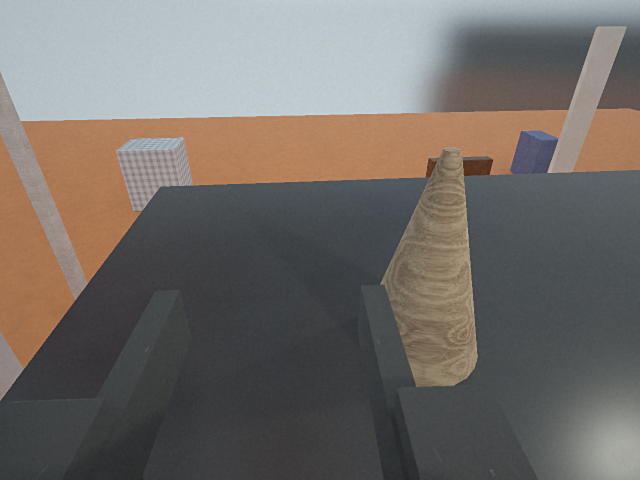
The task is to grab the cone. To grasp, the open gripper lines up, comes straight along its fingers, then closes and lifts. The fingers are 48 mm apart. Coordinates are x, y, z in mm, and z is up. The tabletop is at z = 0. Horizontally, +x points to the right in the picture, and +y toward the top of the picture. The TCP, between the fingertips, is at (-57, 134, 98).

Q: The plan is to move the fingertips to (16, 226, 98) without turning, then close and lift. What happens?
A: It's held firmly, and lifts cleanly.
